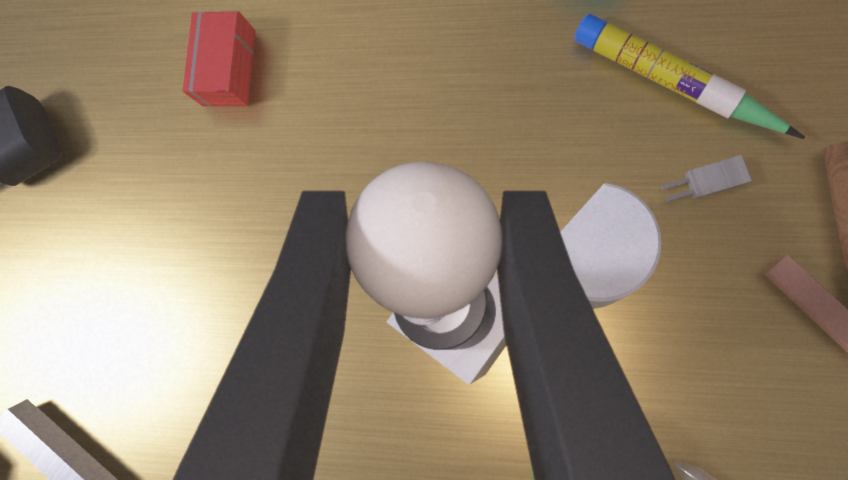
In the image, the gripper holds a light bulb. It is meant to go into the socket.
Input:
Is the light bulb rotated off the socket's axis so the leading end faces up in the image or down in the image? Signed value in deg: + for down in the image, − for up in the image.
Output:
16
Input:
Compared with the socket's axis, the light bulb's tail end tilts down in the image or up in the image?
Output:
up
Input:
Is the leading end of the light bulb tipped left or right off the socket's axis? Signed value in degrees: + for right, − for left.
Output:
-9
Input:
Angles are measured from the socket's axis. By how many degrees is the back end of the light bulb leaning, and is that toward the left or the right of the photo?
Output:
9°, toward the right.
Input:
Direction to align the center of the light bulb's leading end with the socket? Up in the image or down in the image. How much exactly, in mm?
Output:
0 mm
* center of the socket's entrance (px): [439, 301]
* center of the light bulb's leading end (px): [424, 298]
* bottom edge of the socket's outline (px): [439, 332]
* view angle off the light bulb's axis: 21 degrees
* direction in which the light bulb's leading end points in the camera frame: [0.00, 0.43, 0.90]
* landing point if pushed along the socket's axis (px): [429, 300]
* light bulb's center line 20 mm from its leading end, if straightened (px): [408, 291]
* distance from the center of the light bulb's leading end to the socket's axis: 2 mm
